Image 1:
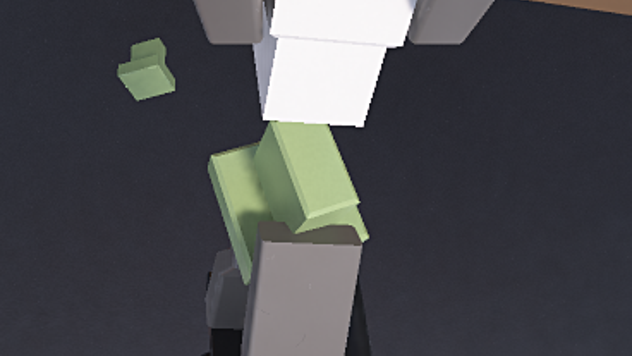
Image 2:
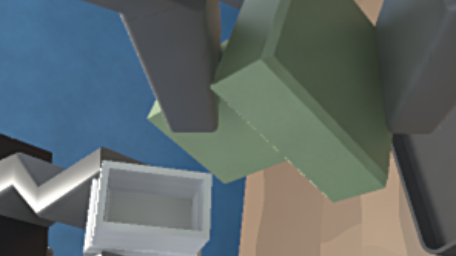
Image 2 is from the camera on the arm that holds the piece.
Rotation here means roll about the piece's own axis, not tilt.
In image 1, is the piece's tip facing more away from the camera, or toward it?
toward
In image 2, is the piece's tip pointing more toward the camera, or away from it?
away
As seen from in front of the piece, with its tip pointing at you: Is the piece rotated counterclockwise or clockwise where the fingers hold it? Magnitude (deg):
counterclockwise, 19°
